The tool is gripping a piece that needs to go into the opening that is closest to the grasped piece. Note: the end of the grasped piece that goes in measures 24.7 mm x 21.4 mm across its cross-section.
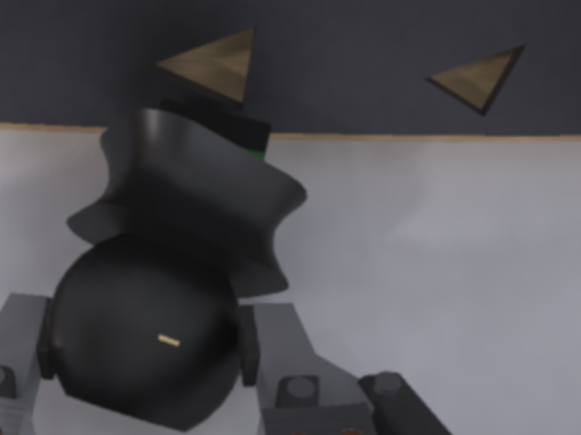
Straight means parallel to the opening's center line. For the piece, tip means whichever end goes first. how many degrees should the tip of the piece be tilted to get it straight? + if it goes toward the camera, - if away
-7°
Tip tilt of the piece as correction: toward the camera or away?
As correction, the tip should be tilted 7° away from the camera.
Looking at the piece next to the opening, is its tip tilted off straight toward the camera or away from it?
Its tip is tilted off toward the camera.
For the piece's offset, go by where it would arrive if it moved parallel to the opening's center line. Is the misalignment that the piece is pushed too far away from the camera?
Yes
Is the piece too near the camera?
No
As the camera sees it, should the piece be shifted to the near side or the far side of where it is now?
the near side
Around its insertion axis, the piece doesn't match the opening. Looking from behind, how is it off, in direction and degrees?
Clockwise by 29°
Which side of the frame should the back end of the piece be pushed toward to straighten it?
Right
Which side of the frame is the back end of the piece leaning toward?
Left
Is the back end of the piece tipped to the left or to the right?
left
